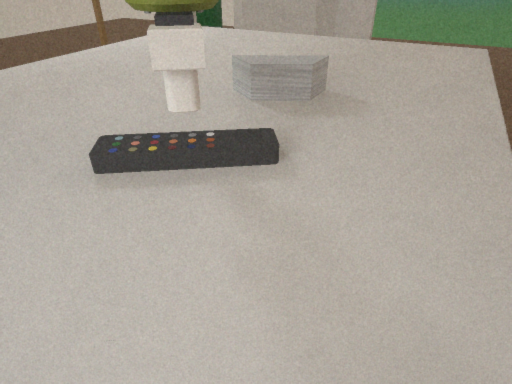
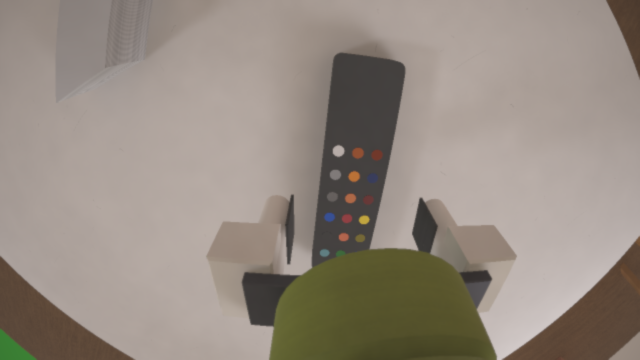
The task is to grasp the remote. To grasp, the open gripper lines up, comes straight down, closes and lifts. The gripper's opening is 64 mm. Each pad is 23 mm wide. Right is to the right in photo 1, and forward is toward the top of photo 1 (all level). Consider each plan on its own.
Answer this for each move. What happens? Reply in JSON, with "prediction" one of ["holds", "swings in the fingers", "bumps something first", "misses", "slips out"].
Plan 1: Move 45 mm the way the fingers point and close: {"prediction": "holds"}
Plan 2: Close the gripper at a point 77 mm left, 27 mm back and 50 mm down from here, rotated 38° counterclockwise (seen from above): {"prediction": "slips out"}
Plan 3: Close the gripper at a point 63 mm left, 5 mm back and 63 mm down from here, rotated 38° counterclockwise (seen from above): {"prediction": "bumps something first"}
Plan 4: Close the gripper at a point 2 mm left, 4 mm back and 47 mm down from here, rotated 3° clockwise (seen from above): {"prediction": "holds"}
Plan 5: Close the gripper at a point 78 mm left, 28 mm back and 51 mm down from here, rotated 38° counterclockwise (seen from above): {"prediction": "slips out"}
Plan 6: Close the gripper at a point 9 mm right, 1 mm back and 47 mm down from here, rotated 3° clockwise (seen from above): {"prediction": "holds"}
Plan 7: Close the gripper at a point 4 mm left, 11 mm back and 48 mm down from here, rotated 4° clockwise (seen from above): {"prediction": "holds"}
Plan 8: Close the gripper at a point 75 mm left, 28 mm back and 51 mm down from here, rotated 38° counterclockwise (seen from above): {"prediction": "slips out"}
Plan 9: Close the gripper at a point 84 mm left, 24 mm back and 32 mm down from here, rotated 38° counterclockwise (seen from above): {"prediction": "misses"}
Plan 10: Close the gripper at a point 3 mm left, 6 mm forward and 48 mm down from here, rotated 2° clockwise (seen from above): {"prediction": "holds"}
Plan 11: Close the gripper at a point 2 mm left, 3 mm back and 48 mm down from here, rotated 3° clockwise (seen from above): {"prediction": "holds"}
